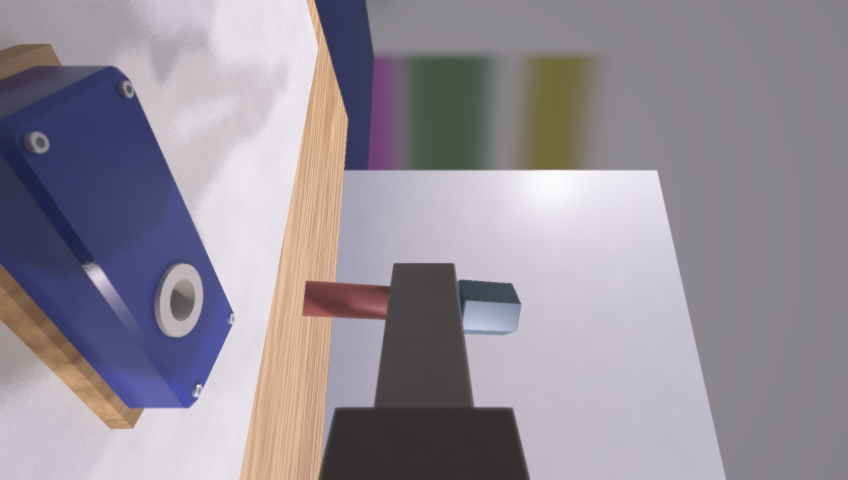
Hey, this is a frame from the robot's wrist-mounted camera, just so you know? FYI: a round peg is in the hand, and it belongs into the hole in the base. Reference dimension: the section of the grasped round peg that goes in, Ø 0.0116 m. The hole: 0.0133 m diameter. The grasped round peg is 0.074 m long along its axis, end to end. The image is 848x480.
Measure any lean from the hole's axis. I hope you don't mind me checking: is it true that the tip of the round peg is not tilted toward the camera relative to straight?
No
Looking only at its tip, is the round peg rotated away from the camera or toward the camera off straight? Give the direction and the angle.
Toward the camera, 16°
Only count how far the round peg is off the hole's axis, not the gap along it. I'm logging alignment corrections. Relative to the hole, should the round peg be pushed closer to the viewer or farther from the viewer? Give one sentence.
It should be pushed closer to the viewer.
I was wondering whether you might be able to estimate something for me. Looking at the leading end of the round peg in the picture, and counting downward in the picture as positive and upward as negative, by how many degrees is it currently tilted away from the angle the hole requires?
-3°
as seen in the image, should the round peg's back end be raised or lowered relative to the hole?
it should be raised.
